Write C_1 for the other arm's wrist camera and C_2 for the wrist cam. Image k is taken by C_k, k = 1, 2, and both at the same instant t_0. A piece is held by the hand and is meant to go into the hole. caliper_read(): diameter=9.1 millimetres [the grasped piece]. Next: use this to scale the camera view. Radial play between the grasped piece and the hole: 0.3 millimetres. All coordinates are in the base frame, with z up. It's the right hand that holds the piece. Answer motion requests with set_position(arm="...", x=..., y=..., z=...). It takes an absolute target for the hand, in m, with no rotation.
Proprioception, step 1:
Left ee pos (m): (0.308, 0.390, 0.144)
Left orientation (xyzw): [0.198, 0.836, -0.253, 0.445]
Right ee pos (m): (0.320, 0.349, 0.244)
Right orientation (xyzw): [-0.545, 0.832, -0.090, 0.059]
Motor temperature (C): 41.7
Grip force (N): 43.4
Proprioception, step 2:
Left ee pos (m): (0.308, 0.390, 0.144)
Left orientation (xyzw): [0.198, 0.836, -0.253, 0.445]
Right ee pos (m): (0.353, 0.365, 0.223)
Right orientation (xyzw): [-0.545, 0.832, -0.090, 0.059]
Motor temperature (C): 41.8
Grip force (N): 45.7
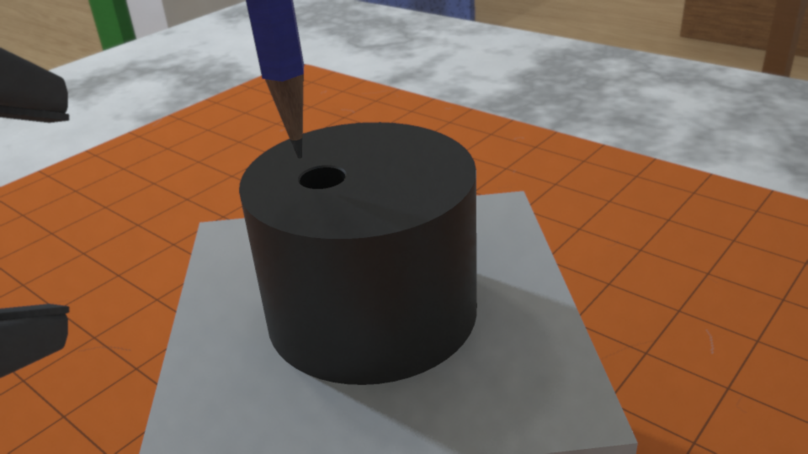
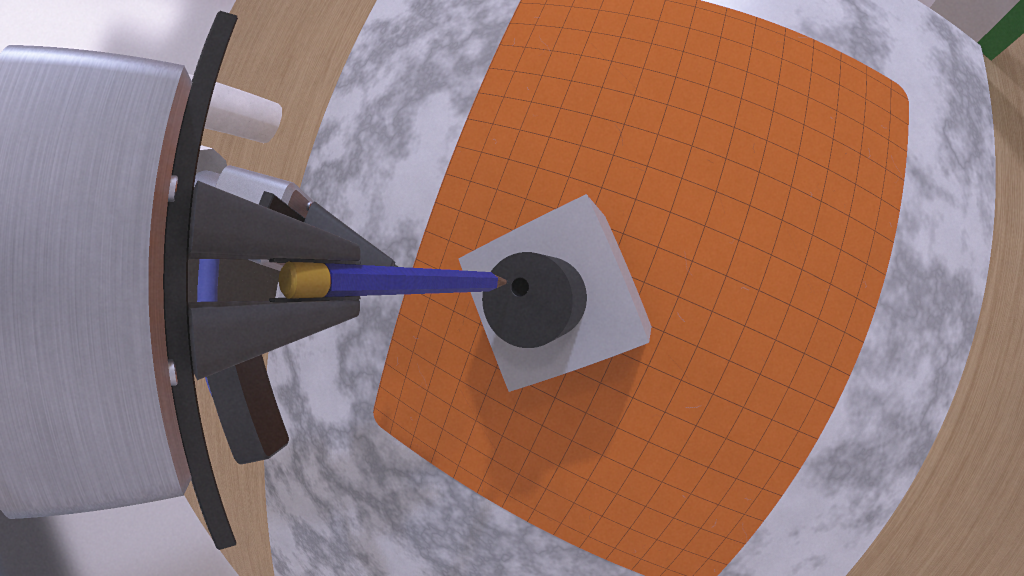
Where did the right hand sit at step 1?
(0.320, 0.349, 0.244)
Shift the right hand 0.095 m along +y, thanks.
set_position(arm="right", x=0.353, y=0.460, z=0.223)
